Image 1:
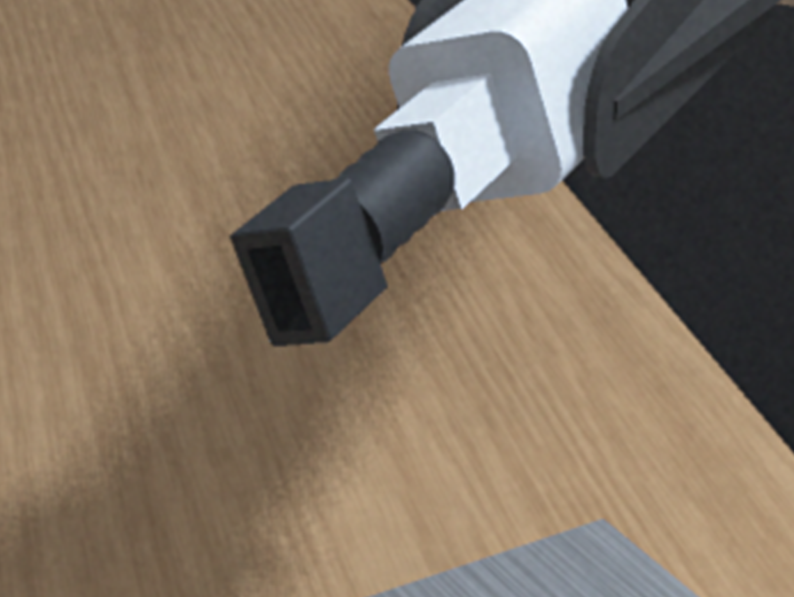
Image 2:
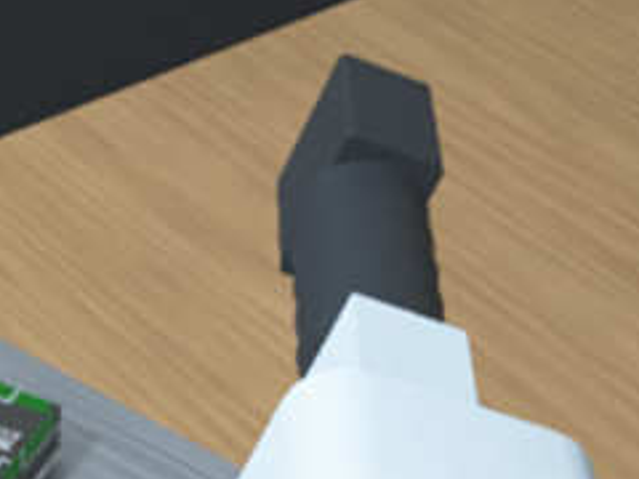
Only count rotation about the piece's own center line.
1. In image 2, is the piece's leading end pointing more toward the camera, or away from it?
away
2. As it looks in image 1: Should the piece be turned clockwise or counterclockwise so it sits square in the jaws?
clockwise
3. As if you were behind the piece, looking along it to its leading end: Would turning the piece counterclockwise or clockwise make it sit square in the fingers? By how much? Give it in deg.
20° counterclockwise
